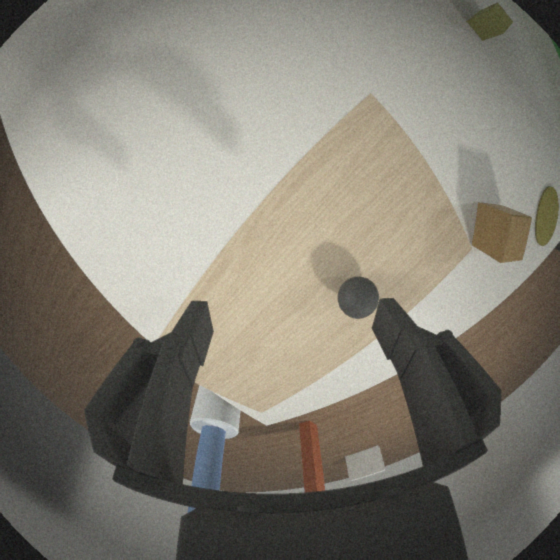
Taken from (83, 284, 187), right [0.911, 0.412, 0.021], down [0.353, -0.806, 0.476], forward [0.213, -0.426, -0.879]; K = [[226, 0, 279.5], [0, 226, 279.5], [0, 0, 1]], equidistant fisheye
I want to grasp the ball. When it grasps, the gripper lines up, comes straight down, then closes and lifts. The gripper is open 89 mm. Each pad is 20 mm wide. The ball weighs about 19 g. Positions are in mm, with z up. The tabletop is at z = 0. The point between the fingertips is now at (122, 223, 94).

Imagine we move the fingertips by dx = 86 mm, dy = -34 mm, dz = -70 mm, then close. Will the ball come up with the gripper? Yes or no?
No

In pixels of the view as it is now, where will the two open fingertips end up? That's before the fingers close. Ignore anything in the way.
(308, 326) and (392, 321)

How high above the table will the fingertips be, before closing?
24 mm

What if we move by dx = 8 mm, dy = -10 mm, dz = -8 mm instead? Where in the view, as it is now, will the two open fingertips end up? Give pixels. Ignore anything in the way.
(222, 324) and (370, 321)

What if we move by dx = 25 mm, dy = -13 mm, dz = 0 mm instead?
(246, 347) and (390, 340)

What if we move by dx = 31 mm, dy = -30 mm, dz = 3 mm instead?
(247, 370) and (383, 362)

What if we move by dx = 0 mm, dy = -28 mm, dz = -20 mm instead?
(207, 328) and (340, 327)

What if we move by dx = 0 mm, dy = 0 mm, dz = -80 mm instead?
(234, 257) and (340, 257)

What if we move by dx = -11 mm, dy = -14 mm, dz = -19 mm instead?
(196, 307) and (338, 307)

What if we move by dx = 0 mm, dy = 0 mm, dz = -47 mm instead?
(226, 275) and (351, 274)

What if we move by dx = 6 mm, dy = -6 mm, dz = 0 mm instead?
(217, 328) and (376, 324)
